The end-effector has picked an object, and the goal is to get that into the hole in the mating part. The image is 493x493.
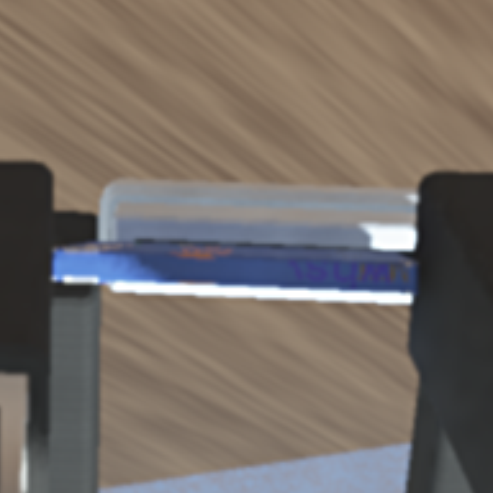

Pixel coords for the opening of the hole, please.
(282, 259)

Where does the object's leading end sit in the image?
(246, 259)

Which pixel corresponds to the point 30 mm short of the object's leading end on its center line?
(232, 270)

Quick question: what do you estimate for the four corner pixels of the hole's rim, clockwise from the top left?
(135, 238), (433, 250), (432, 280), (134, 267)

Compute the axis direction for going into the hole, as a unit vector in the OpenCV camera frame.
[0.11, 0.00, 0.99]

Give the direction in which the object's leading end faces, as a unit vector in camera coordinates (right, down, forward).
[0.18, 0.08, 0.98]

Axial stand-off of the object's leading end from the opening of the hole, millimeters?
Unclear when looking along the axis: probably 0 to 14 mm. A side view would help.

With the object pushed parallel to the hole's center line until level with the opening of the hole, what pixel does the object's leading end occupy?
(246, 257)

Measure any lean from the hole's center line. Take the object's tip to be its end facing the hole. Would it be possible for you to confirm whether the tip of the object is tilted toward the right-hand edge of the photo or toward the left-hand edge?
It is tilted toward the right-hand edge.

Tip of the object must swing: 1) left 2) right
1

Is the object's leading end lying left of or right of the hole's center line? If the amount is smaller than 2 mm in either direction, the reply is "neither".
Left

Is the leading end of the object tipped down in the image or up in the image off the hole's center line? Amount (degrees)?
Down, 4.5°

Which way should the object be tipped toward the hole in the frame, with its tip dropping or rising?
rising

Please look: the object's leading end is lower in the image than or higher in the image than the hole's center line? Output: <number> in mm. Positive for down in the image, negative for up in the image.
-0.1
